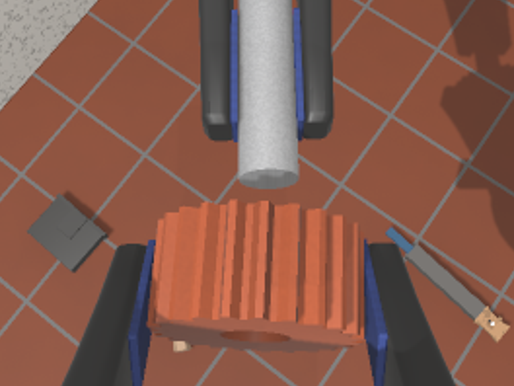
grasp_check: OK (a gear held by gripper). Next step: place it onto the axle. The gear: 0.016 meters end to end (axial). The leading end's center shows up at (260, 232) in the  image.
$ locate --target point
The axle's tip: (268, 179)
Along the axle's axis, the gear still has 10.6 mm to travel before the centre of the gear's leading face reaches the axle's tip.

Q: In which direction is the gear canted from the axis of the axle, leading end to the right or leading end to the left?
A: right
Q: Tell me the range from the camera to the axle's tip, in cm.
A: 13.3 cm
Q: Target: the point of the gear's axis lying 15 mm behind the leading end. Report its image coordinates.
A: (255, 328)
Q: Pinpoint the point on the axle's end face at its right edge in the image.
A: (298, 178)
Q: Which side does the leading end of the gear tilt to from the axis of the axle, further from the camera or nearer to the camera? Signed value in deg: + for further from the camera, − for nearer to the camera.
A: 0
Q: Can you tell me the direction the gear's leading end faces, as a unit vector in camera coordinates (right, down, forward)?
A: [0.05, -0.90, 0.43]
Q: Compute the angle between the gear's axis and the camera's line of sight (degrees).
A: 74 deg
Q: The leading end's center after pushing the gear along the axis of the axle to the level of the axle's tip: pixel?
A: (259, 170)
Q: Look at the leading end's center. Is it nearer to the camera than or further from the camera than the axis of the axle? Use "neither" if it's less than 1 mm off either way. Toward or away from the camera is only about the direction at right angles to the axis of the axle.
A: nearer
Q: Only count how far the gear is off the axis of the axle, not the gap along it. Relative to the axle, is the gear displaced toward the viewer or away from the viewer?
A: Toward the viewer
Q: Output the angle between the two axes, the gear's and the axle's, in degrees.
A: 4 deg
